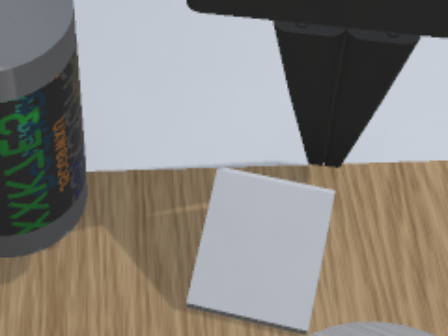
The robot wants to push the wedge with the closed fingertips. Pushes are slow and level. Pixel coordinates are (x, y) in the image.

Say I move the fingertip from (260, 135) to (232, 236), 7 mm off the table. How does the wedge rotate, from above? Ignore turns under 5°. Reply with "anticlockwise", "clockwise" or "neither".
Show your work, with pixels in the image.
In the image, it goes mostly down.
The center of mass is at (264, 240).
The push's line passes left of the center of mass.
Pushing down, left of the center of mass, turns it counterclockwise.
Answer: anticlockwise
